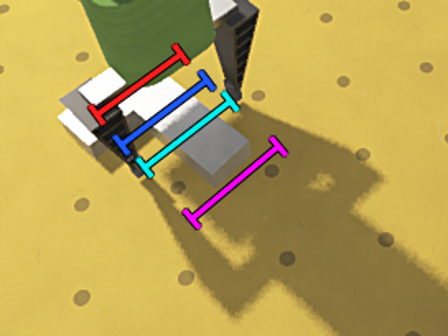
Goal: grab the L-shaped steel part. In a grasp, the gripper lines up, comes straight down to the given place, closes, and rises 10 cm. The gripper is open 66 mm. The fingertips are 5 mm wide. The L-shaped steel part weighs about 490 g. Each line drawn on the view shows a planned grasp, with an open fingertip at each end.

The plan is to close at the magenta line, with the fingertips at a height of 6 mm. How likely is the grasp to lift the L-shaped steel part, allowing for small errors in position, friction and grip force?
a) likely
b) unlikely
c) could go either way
b
